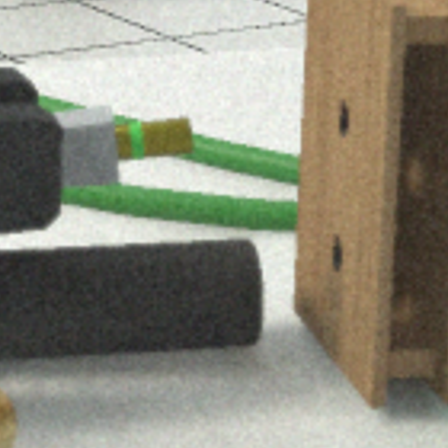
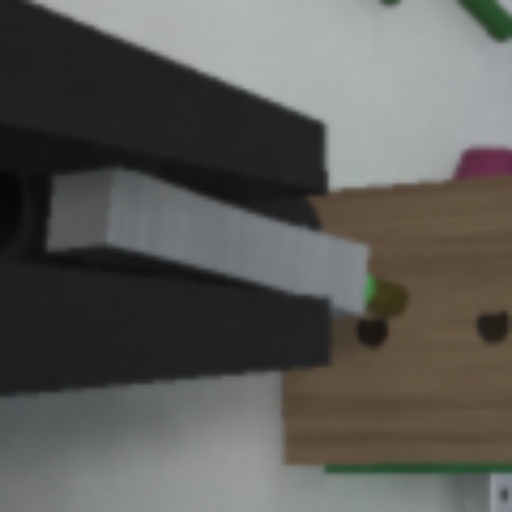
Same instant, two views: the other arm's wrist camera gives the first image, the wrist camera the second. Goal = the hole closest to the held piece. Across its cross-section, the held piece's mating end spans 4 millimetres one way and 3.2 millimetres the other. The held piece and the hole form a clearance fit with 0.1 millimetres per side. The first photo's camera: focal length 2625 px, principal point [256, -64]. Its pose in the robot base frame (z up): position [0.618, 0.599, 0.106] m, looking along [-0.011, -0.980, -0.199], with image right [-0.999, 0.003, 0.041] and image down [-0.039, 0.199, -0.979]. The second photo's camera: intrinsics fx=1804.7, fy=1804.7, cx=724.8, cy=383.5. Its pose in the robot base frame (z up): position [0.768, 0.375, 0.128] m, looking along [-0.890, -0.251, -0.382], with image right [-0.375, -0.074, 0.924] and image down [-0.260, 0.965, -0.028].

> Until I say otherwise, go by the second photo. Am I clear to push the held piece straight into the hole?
Not yet. Swing the held piece's rear end 7 degrees toward the bottom of the picture and 8 degrees toward the viewer, pivoting on its tip. Move the held piece 1.7 mm toward the bottom of the picture and 2.2 mm toward the viewer. Then push it straight in.
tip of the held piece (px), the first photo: [191, 134]
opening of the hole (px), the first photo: [343, 118]
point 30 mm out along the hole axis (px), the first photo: [73, 126]
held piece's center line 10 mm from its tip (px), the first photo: [99, 145]
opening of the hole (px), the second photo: [493, 324]
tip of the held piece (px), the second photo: [393, 299]
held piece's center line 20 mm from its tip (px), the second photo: [251, 257]
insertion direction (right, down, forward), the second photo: [0.38, 0.01, 0.92]
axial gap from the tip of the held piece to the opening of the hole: 16.6 mm
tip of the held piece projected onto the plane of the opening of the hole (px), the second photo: [477, 307]
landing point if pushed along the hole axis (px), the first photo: [337, 130]
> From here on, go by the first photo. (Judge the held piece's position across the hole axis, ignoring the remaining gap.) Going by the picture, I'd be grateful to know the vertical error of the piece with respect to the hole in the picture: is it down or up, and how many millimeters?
Down, 1.3 mm
